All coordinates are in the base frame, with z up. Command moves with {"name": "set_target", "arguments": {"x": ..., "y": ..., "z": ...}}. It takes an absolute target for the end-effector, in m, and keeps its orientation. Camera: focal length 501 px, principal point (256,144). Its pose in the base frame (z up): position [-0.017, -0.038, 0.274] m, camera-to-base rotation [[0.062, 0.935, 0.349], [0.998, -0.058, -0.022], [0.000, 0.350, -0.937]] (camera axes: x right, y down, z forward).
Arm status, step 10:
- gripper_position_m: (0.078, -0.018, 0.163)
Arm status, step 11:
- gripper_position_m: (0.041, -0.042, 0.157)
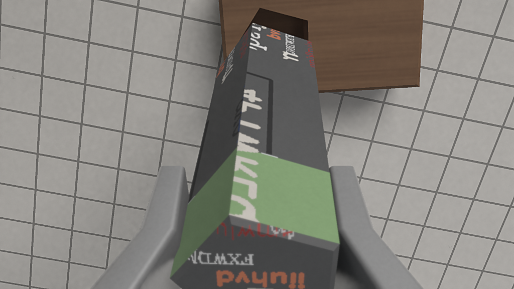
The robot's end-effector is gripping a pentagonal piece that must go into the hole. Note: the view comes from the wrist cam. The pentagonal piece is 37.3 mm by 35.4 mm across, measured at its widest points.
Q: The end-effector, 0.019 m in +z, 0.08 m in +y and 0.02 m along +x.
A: {"name": "set_target", "arguments": {"x": 0.061, "y": 0.038, "z": 0.176}}

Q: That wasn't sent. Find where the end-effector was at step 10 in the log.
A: (0.078, -0.018, 0.163)
